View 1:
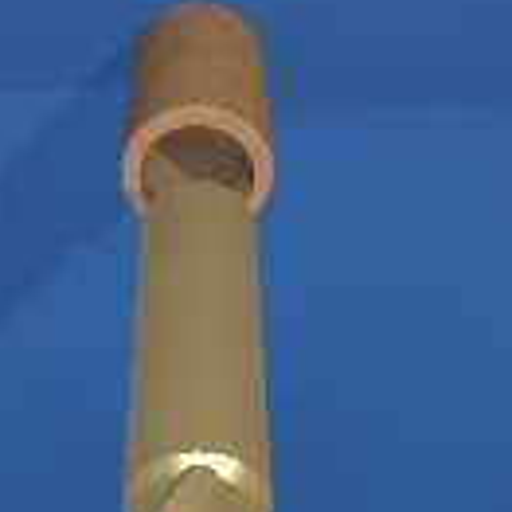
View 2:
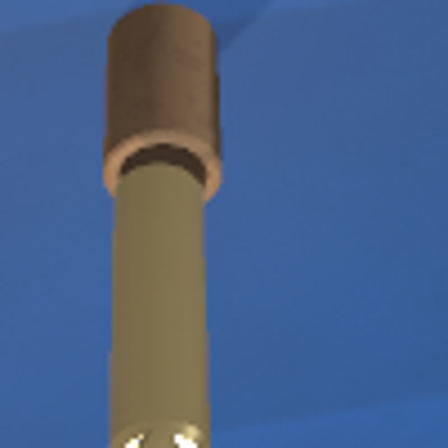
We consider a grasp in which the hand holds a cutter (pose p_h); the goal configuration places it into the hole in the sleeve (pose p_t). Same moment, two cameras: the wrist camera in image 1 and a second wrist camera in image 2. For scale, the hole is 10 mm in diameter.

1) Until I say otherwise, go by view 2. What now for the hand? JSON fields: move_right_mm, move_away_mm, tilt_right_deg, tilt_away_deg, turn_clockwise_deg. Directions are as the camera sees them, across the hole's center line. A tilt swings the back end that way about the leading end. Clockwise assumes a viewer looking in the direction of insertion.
{"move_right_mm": 0.5, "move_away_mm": 2.2, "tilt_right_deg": 0, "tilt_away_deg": 0, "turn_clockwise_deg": 0}

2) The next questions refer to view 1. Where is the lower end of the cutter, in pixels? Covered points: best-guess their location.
(198, 224)

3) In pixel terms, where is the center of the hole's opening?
(196, 176)

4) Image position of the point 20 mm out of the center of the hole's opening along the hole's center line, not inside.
(195, 308)

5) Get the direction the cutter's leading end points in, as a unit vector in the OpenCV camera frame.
[0.01, -0.41, 0.91]

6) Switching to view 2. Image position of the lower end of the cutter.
(158, 189)

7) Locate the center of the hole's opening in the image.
(162, 176)

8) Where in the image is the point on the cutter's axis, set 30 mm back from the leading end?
(159, 406)

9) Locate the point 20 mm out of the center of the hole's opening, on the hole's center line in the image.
(163, 310)

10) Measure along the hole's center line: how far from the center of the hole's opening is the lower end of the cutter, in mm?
4 mm

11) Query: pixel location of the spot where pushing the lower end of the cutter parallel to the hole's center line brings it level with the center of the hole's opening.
(158, 162)

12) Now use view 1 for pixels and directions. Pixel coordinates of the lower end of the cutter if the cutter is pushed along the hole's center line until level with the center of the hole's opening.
(198, 198)
